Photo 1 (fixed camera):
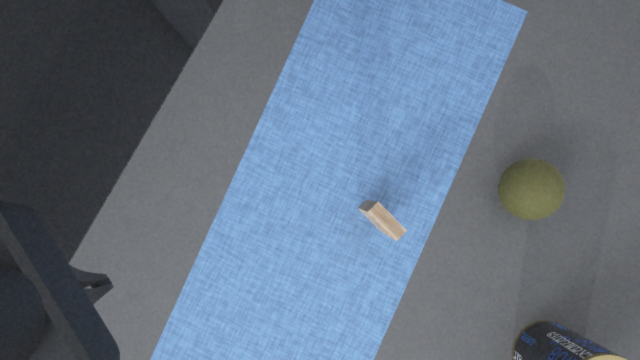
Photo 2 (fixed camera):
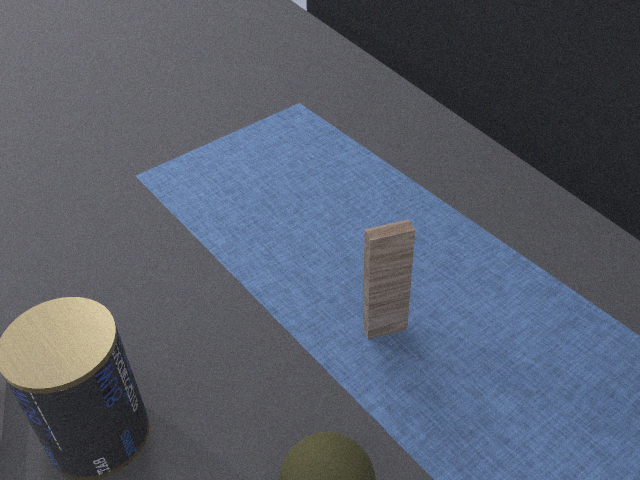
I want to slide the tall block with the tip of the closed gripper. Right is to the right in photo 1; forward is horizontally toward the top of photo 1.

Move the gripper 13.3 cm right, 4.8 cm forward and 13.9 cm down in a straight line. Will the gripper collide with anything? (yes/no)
no
